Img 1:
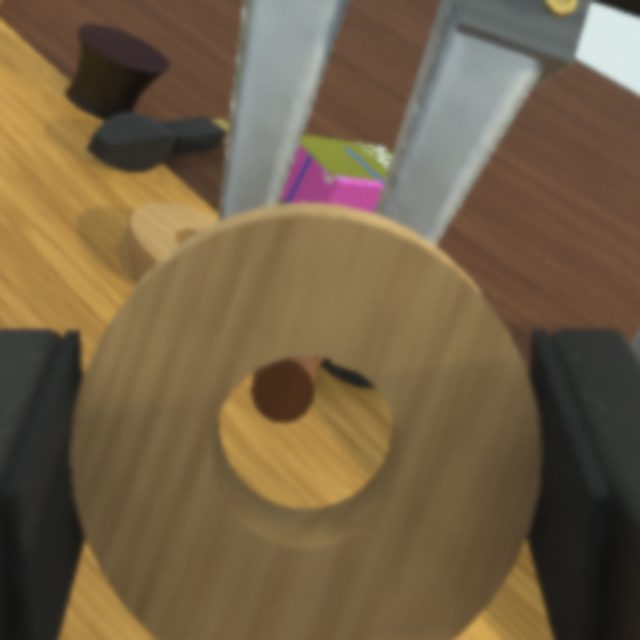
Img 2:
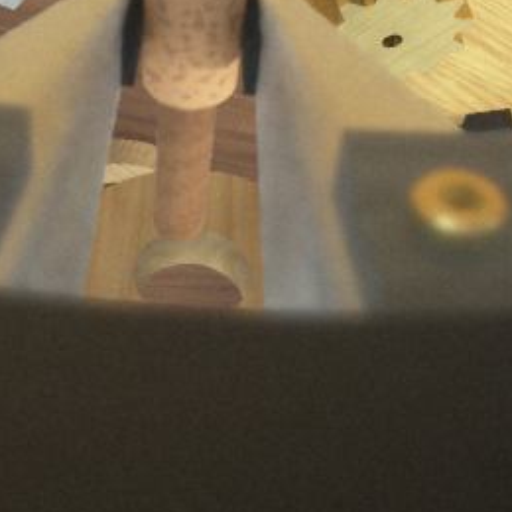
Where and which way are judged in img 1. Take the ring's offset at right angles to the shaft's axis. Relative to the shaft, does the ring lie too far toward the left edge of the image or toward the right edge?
It lies too far toward the right edge.
